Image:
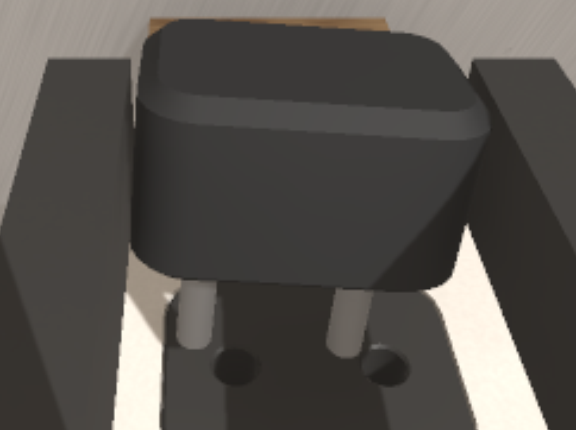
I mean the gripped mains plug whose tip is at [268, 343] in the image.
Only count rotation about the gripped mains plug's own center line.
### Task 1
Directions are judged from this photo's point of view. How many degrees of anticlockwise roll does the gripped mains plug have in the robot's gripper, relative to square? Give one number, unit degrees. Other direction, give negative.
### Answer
0
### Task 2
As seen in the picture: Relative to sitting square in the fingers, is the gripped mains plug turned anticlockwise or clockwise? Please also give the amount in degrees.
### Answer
0°
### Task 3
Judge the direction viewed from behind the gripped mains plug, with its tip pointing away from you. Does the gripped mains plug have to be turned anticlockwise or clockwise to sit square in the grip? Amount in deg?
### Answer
0°
